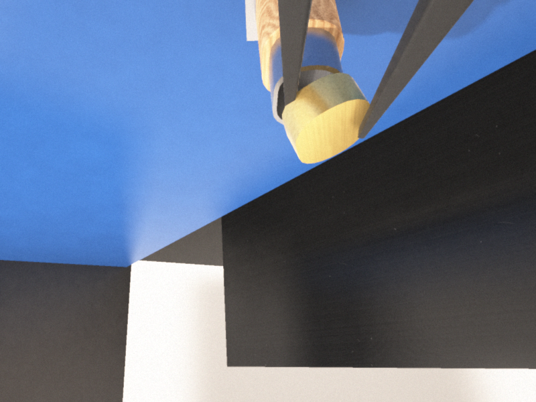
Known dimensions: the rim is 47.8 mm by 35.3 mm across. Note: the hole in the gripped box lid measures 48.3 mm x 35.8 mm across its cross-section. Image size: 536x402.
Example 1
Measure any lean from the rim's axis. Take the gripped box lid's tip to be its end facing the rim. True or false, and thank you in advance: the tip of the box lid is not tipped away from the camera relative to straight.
True
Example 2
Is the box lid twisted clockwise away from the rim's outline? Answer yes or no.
No
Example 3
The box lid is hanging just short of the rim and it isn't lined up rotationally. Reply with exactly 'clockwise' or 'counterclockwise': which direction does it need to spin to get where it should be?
clockwise
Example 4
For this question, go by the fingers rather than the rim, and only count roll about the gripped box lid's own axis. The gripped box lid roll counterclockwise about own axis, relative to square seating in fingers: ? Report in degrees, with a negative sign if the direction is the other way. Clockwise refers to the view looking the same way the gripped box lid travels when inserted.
14.3
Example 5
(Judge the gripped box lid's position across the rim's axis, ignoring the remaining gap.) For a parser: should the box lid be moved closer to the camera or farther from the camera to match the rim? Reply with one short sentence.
It should be moved closer to the camera.
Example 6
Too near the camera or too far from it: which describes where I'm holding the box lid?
Too far from it.
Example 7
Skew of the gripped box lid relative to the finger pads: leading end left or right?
Left
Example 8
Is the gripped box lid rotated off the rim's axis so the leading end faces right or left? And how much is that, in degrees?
Left, 17.7°
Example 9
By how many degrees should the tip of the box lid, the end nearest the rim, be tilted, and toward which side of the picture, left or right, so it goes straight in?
17.7° to the right
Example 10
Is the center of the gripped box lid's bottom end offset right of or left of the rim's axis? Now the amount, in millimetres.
Right, 5.0 mm
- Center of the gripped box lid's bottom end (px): (318, 110)
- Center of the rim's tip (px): (307, 99)
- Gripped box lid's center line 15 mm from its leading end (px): (332, 133)
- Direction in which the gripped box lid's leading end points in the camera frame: [-0.40, -0.86, 0.33]
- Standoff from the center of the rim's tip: 6.8 mm
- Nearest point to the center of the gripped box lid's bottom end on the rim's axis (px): (308, 110)
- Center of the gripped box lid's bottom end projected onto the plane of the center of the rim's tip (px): (316, 99)
